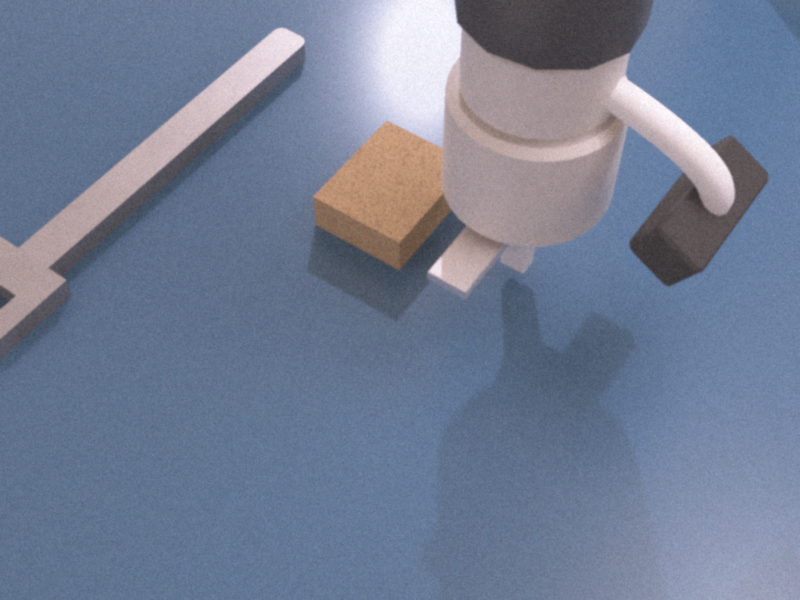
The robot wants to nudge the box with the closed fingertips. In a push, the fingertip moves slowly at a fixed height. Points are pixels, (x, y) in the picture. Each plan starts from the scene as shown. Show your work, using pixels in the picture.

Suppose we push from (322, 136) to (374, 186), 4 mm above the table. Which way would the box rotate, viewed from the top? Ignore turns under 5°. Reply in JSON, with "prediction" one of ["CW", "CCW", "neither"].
Center of mass: (392, 193)
Looking along the push, its line passes 1 mm right of the center of mass.
That leaves almost no lever to turn it.
Answer: {"prediction": "neither"}

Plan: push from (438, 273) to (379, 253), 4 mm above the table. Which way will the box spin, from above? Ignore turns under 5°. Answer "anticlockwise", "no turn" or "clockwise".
Center of mass: (392, 193)
Looking along the push, its line passes 33 mm left of the center of mass.
Pushing on the left turns it clockwise.
Answer: clockwise

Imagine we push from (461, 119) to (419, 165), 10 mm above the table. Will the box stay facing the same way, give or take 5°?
Center of mass: (392, 193)
The line of the push goes through the center of mass.
That leaves almost no lever to turn it.
Answer: Yes.

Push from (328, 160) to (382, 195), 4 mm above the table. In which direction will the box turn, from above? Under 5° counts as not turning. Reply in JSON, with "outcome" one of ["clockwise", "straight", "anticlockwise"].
Center of mass: (392, 193)
The line of the push goes through the center of mass.
That leaves almost no lever to turn it.
Answer: {"outcome": "straight"}

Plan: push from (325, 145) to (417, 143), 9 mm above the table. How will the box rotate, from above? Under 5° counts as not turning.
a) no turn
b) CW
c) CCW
Center of mass: (392, 193)
Looking along the push, its line passes 36 mm left of the center of mass.
Pushing on the left turns it clockwise.
Answer: b
